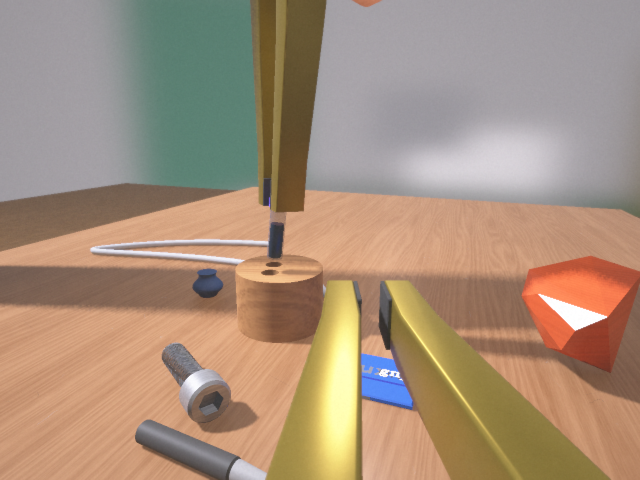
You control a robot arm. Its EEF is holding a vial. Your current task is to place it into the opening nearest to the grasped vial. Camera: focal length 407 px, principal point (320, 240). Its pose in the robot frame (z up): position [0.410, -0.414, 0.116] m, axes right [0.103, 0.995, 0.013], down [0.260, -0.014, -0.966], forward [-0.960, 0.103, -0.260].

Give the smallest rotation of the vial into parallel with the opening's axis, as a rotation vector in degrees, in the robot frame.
[5, -1, 0]
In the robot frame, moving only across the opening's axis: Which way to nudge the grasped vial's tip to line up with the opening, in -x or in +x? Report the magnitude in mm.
1 mm +x
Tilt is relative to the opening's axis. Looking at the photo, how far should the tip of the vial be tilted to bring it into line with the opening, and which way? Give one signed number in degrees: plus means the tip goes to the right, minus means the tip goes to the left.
5°
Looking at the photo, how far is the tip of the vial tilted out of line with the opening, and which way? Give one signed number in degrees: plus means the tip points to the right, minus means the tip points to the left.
-5°
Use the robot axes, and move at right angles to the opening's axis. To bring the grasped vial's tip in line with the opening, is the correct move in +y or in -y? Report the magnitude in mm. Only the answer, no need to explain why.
3 mm -y
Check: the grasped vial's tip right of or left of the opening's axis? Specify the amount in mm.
3 mm right
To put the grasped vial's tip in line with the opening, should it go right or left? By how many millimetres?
3 mm left
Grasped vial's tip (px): (274, 257)
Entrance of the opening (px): (269, 272)
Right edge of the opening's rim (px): (278, 272)
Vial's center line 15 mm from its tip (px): (276, 232)
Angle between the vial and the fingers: 4 degrees
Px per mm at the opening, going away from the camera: 0.6
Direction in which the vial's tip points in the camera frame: [-0.11, 0.96, 0.26]
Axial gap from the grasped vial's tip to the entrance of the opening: 9 mm
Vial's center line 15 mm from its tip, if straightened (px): (274, 232)
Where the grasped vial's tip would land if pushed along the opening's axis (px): (274, 271)
